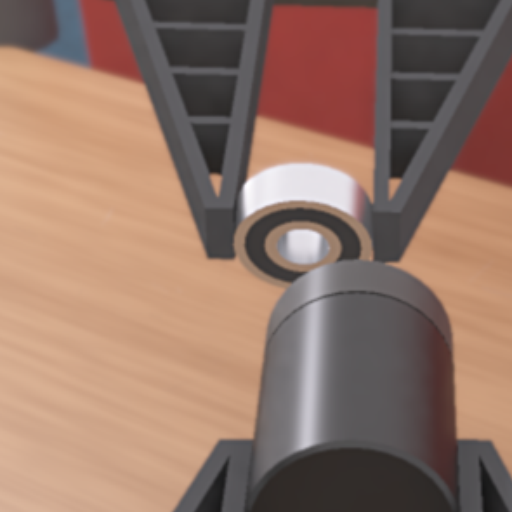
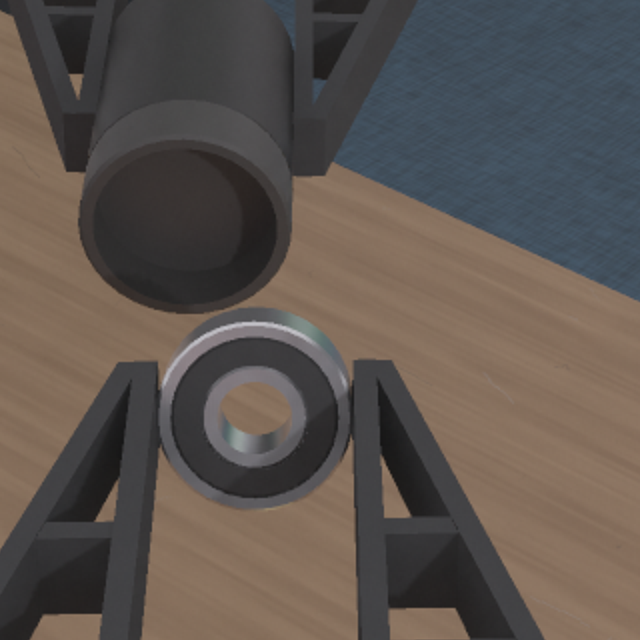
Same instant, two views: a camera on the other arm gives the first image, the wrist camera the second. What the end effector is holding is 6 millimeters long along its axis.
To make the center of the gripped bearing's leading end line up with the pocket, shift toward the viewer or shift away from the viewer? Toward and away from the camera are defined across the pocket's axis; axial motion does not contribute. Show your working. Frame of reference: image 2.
Image 2: leading end at [257, 399], pocket at [185, 228]
Image 1: leading end at [303, 247], pocket at [359, 340]
Let g be the gap along the axis, d the offset away from image 2's camera, and s the offset to the right in image 2
s ≈ 7.7 mm
In image 2 it looks 14.8 mm out along the axis: 0.53 g + 0.85 d - 0.03 s = 14.8
In image 1 it looks 11.4 mm out along the axis: 0.51 g - 0.86 d - 0.09 s = 11.4
Solving: g = 26.1 mm, d = 1.4 mm
=> toward
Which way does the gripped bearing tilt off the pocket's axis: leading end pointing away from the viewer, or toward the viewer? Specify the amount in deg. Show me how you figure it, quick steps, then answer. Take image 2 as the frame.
If it were straight, the gripped bearing would be seen about 36° from end-on
It's seen about 15° from end-on
Its back end leans 36 - 15 = 21° toward the viewer, so its leading end points away from the viewer
=> 21 deg away
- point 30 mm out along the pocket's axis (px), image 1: [364, 219]
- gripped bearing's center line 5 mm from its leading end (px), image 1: [304, 216]
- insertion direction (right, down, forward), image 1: [0.04, 0.54, -0.84]
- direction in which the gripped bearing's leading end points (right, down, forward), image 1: [0.01, 0.81, -0.59]
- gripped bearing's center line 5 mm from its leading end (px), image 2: [255, 414]
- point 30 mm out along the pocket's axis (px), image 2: [168, 407]
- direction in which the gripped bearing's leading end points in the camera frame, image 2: [-0.09, -0.21, 0.97]
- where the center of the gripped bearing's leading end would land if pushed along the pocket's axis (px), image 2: [262, 246]
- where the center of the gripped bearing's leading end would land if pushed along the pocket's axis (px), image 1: [292, 355]
